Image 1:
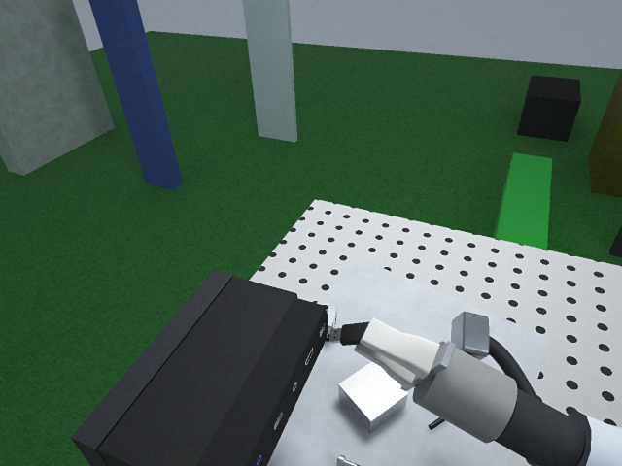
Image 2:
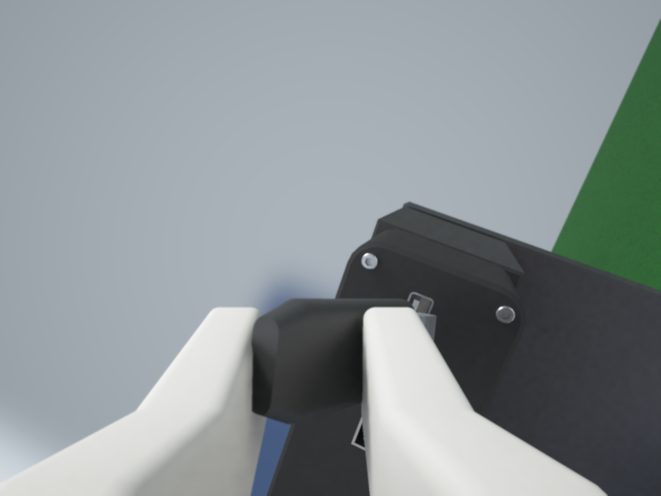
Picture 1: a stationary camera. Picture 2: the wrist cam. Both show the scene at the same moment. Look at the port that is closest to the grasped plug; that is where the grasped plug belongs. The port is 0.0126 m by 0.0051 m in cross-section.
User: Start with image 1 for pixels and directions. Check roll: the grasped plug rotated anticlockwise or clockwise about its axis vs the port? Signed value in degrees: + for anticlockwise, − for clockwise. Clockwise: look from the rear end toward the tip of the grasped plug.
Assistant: 18
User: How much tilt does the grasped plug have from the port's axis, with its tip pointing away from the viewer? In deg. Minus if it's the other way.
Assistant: 19
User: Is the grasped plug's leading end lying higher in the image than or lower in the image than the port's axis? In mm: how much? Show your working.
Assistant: Tip at (331, 336), port at (322, 330)
Gap along the axis ≈ 8.4 mm
Pushed straight in, it lands at (322, 333)
Its miss has a component of 3.3 px toward the bottom of the picture
Scale that way ≈ 1.14 px/mm
Offset = 3.3 / 1.14 = 2.9 mm
So: Lower, 2.9 mm
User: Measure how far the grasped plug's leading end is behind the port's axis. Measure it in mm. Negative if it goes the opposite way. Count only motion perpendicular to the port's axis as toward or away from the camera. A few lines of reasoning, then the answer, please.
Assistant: Image 1: tip at (331, 336), port at (322, 330)
Image 2: tip at (425, 340), port at (413, 320)
Let g be the gap along the axis, d the offset away from image 1's camera, and s the offset downward in image 1
s ≈ 2.9 mm
In image 1 it looks 8.8 mm out along the axis: 0.97 g + 0.25 d = 8.8
In image 2 it looks 3.9 mm across the axis (right is positive): 0.81 d + 0.58 s = 3.9
Solving: g = 8.4 mm, d = 2.7 mm
So: 2.7
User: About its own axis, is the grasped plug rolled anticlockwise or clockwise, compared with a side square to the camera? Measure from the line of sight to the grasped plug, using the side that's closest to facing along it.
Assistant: Clockwise
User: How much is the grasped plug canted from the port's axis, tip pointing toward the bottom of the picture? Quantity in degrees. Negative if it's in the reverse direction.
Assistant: 19
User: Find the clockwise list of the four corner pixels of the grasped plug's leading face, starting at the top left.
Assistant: (330, 328), (333, 331), (331, 343), (328, 341)
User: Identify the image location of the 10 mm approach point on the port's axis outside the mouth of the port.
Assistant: (332, 333)
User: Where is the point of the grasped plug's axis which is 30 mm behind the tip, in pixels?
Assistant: (361, 333)
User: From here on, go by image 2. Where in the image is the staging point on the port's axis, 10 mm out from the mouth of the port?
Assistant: (408, 333)
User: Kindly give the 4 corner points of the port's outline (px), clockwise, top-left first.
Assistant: (412, 293), (432, 301), (414, 346), (394, 338)
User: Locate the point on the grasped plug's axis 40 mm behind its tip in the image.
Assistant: (306, 358)
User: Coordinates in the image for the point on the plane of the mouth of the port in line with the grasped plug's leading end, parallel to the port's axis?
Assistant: (427, 328)
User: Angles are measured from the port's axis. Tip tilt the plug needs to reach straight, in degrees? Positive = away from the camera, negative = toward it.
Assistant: -7°
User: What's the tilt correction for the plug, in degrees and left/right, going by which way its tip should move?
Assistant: 25° left
